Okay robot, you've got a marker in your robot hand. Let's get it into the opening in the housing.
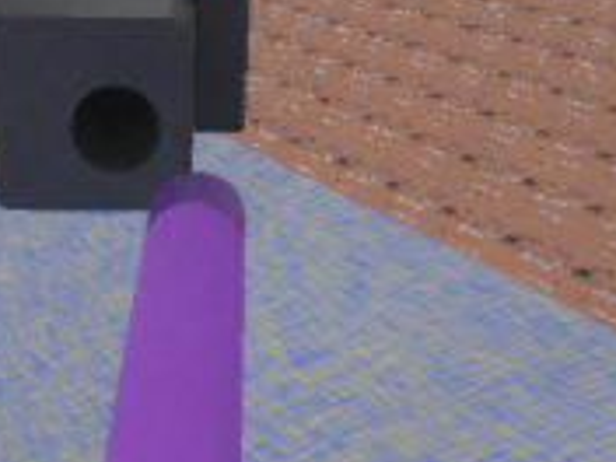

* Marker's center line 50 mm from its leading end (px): (180, 384)
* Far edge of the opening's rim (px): (116, 173)
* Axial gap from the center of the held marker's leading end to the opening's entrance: 28.5 mm
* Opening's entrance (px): (115, 130)
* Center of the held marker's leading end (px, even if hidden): (197, 216)
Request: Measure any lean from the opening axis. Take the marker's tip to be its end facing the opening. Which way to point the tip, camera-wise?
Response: Toward the camera.
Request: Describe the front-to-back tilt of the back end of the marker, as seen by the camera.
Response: Leaning toward the camera
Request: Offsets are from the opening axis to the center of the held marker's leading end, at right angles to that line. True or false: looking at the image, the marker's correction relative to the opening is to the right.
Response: False
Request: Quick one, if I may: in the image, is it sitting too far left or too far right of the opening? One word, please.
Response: right
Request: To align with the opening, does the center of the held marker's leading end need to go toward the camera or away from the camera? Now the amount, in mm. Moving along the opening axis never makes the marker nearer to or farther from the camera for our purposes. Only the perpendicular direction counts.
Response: Toward, 2.2 mm
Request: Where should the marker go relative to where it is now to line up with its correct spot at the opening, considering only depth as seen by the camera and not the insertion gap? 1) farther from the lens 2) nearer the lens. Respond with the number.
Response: 2
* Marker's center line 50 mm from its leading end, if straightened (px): (211, 397)
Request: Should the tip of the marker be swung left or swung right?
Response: It should be swung left.
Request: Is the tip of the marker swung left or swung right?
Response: It's swung right.
